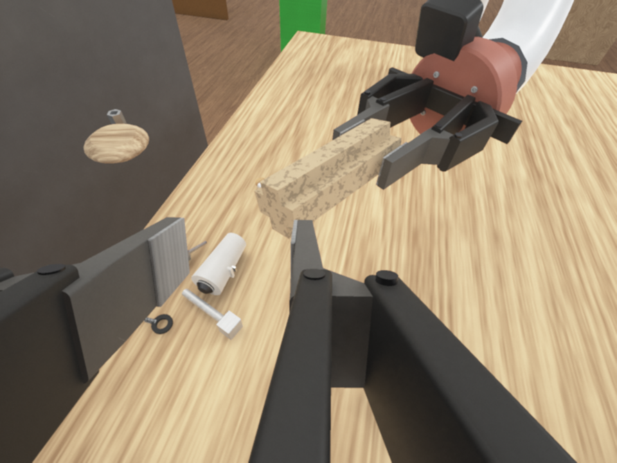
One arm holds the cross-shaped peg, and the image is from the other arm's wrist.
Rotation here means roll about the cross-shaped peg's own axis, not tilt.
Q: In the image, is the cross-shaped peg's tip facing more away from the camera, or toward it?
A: toward
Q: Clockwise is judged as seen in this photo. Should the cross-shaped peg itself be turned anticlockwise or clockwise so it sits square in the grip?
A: clockwise
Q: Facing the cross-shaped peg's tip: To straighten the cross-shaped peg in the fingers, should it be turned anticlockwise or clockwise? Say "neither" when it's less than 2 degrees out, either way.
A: clockwise
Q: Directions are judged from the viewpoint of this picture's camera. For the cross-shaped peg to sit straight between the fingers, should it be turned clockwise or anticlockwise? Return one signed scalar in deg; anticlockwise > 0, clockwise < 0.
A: -15
